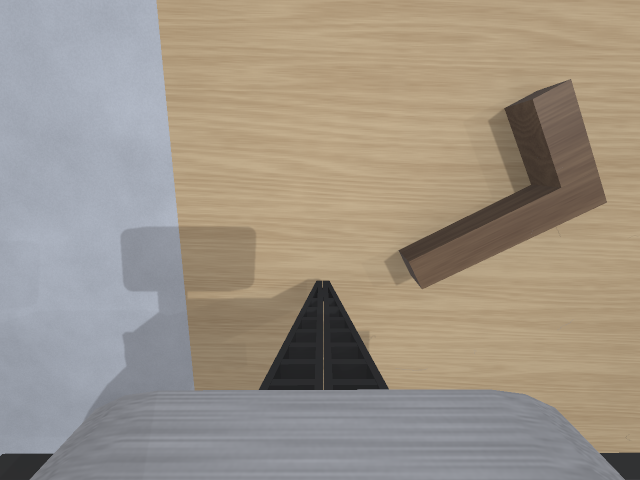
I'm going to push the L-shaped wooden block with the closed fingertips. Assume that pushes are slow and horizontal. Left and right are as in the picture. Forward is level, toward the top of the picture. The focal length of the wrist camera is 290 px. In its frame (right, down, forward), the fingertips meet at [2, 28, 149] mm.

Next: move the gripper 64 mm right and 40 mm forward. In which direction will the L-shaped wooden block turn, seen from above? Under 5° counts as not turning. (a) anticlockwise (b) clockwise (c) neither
c
